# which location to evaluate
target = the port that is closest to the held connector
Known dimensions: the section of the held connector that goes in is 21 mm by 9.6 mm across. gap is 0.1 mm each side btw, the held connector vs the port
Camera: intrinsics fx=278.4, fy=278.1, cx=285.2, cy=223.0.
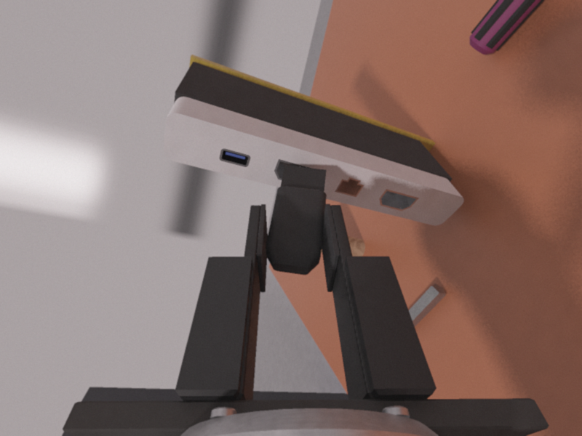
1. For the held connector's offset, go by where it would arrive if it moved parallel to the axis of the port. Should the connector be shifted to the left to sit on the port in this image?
Yes
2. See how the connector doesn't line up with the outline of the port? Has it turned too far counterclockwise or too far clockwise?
counterclockwise
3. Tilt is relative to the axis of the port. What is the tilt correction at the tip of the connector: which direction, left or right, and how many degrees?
Left, 15°
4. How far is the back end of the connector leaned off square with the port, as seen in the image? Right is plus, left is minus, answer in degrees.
-15°
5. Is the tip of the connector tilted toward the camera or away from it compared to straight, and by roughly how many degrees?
Toward the camera, 13°
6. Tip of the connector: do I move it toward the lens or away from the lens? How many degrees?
Away from the lens, 13°
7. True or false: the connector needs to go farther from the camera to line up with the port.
True
